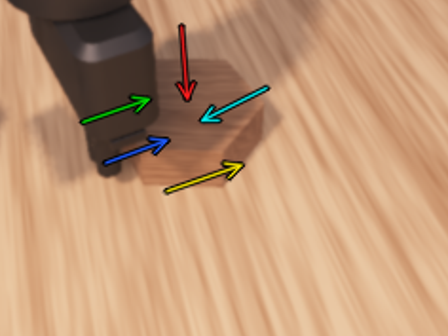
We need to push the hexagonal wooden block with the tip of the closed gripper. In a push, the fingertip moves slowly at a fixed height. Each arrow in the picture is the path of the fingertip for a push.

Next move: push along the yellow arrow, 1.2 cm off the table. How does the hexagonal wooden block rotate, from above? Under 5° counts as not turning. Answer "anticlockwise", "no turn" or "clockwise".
anticlockwise

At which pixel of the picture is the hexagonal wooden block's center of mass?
[186, 119]

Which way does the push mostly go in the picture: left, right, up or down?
right

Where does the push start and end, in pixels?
From [166, 191] to [240, 165]
